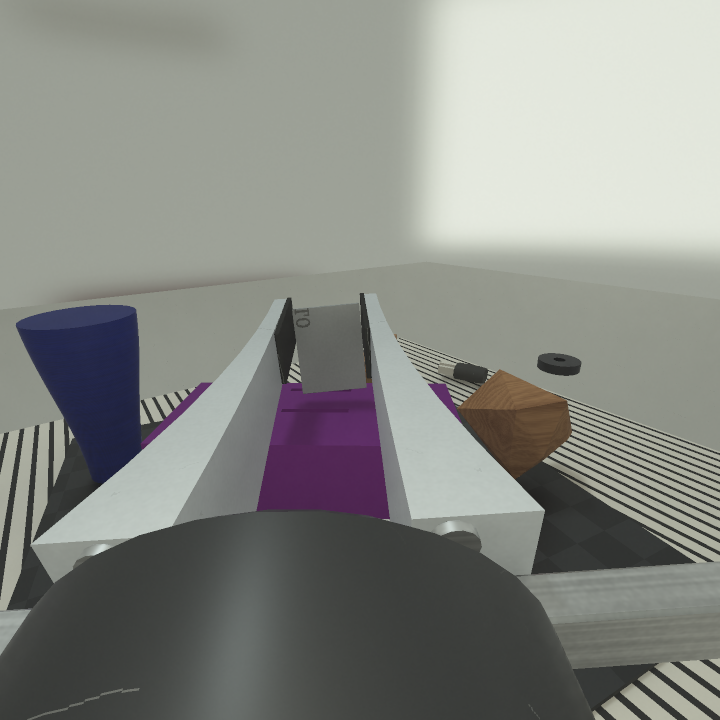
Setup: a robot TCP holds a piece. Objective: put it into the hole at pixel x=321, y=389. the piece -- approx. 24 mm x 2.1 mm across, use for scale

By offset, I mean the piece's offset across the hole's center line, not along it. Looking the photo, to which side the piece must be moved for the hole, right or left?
Left
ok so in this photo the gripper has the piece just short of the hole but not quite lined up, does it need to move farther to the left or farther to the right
farther to the left
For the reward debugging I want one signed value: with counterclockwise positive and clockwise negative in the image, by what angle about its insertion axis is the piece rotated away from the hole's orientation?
4.3°
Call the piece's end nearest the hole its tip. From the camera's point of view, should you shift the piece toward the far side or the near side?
The far side
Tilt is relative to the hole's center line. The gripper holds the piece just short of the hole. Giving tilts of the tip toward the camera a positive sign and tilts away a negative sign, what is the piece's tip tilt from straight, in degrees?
+6.3°
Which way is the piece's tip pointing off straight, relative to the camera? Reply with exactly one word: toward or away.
toward
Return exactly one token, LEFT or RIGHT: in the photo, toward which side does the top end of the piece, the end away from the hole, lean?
LEFT
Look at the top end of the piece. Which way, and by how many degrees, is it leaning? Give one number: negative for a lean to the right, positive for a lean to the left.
+3.9°
